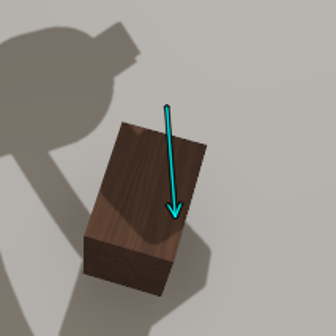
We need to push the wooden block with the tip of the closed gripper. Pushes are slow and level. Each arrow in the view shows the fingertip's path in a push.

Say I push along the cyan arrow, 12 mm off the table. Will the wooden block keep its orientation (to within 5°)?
No.

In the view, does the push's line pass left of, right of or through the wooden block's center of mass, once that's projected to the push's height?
Right of it

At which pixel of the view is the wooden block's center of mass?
(142, 212)

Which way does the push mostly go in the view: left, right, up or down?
down
